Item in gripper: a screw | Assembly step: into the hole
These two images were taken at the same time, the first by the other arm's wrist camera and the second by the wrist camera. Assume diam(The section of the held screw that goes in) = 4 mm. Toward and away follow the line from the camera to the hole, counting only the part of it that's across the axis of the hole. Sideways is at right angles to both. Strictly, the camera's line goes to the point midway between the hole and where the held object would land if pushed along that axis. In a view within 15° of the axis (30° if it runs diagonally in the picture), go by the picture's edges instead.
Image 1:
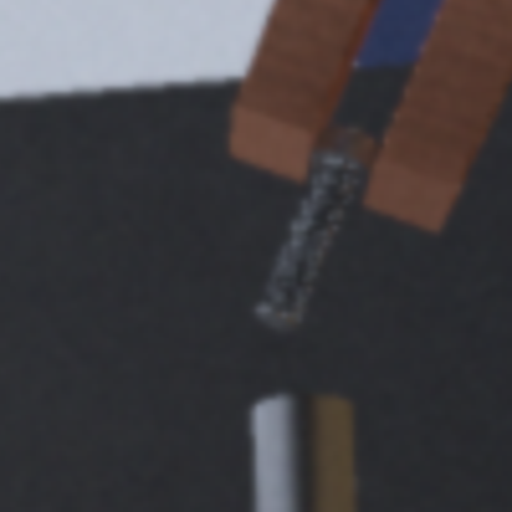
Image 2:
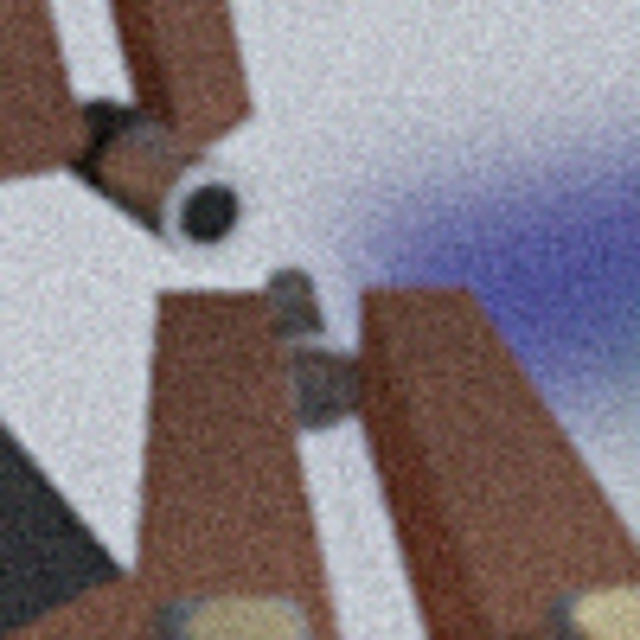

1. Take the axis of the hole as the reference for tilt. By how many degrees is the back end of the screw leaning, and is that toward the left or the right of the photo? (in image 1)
23°, toward the right.
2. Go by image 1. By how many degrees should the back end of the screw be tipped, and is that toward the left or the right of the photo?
23°, toward the left.
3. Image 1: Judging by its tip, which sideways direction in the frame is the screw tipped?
Left
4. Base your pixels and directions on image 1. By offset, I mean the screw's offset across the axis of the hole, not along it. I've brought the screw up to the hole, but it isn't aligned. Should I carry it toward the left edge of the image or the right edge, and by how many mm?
The right edge, 2.3 mm
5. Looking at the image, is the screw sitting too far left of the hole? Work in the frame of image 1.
Yes
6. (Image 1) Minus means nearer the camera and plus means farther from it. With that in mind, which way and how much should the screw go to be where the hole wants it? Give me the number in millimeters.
-3.1 mm
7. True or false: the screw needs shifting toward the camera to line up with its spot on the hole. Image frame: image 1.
True
